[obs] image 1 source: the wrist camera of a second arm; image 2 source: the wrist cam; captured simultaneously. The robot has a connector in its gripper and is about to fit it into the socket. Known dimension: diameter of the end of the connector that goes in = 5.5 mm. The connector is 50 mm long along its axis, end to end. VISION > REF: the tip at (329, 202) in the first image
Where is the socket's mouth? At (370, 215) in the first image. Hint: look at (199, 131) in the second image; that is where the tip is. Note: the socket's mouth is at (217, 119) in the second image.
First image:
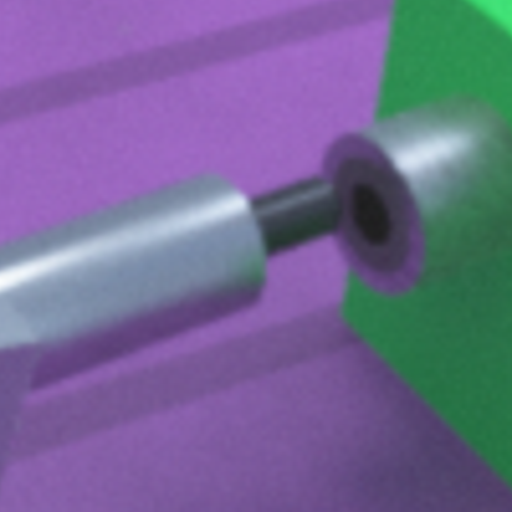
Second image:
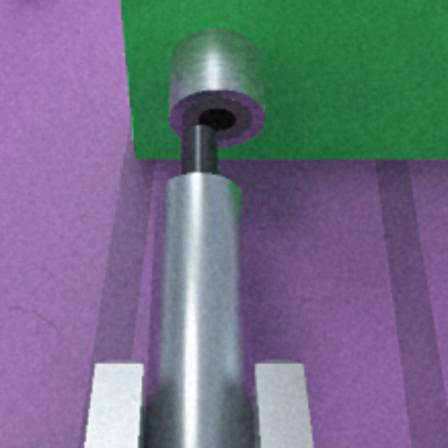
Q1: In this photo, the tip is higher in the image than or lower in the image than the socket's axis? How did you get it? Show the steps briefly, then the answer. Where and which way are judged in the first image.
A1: Tip at (329, 202), socket at (370, 215)
Gap along the axis ≈ 2.5 mm
Pushed straight in, it lands at (352, 193)
Its miss has a component of 26.3 px toward the top of the picture
Scale that way ≈ 11.47 px/mm
Offset = 26.3 / 11.47 = 2.3 mm
=> higher
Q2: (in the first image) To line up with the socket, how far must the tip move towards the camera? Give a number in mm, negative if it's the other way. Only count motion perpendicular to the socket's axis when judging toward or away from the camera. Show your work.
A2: The first image: tip at (329, 202), socket at (370, 215)
The second image: tip at (199, 131), socket at (217, 119)
Let g be the gap along the axis, d the offset away from the first image's camera, and s the offset downward in the first image
s ≈ -2.3 mm
In the first image it looks 2.9 mm out along the axis: 0.85 g + 0.53 d = 2.9
In the second image it looks -2.7 mm across the axis (right is positive): -0.7 d + 0.72 s = -2.7
Solving: g = 2.5 mm, d = 1.5 mm
=> 1.5
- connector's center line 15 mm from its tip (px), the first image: (185, 255)
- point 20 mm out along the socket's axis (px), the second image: (219, 244)
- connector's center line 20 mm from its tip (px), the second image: (199, 260)
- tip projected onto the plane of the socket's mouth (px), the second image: (199, 118)
